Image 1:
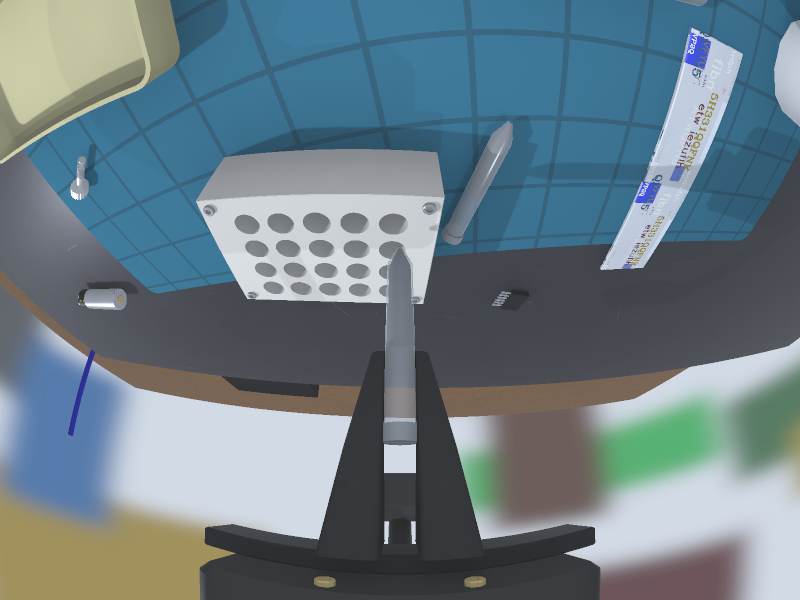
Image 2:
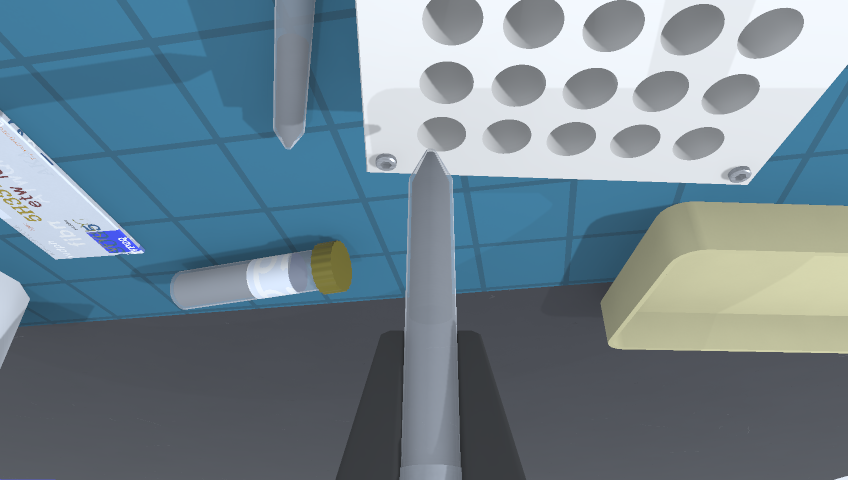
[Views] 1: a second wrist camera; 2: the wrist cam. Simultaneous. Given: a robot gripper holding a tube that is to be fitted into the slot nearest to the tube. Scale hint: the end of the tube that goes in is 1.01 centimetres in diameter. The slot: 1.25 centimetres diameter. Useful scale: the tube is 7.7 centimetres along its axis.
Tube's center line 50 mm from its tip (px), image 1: (400, 361)
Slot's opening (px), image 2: (441, 134)
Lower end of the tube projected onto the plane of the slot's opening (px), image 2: (430, 121)
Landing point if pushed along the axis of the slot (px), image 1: (400, 232)
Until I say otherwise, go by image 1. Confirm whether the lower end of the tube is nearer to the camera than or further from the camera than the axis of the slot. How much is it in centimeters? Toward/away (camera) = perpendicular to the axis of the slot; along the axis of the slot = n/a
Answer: Further, 0.46 cm
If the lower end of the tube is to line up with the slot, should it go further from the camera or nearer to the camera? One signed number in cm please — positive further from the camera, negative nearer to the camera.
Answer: -0.46
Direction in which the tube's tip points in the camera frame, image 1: [0.00, -0.84, 0.55]
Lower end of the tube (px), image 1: (400, 248)
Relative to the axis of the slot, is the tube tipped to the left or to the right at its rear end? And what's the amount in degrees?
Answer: 0°
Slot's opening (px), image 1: (393, 224)
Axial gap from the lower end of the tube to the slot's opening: 1.00 cm
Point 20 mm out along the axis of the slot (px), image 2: (442, 197)
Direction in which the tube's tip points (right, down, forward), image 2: [0.00, -0.84, 0.55]
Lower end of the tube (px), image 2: (430, 151)
